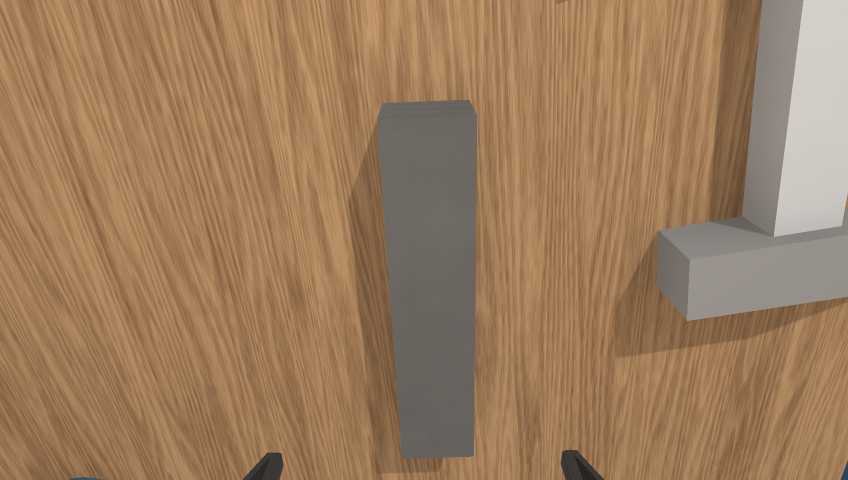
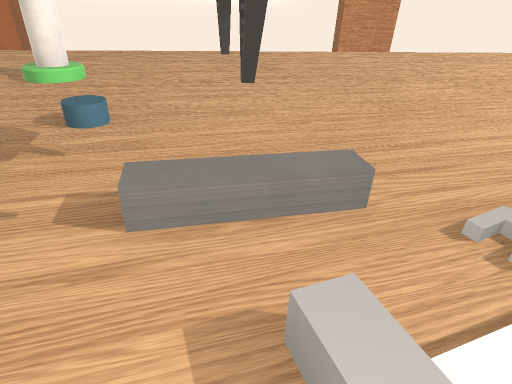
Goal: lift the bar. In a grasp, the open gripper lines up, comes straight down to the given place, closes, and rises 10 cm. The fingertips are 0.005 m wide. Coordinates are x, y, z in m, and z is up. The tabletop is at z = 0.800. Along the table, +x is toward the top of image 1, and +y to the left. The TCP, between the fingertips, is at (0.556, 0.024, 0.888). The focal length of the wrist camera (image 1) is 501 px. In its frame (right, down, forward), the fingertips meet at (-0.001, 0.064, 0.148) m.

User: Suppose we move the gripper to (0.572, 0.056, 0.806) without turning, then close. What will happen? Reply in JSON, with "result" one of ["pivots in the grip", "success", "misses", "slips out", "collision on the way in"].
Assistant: {"result": "collision on the way in"}

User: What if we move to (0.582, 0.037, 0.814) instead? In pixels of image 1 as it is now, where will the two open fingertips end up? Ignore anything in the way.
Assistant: (288, 262) and (490, 261)

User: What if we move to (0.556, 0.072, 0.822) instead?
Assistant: (205, 328) and (403, 326)

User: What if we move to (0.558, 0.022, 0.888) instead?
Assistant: (286, 454) and (566, 452)

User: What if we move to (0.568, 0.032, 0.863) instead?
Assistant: (274, 369) and (522, 368)

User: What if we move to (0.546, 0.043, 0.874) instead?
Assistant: (238, 446) and (488, 444)
